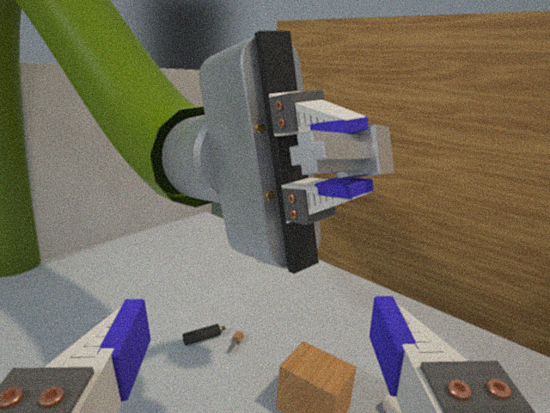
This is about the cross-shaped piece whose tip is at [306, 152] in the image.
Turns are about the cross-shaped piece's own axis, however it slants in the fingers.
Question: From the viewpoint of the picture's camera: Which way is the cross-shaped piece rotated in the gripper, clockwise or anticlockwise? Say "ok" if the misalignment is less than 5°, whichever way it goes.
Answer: Anticlockwise
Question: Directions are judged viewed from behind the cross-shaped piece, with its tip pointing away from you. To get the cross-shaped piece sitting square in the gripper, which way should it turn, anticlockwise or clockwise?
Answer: Anticlockwise
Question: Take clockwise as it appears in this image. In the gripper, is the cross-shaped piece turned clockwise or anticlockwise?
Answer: Anticlockwise
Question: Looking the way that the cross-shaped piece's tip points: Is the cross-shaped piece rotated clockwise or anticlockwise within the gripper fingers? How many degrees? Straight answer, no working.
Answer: Clockwise, 7°
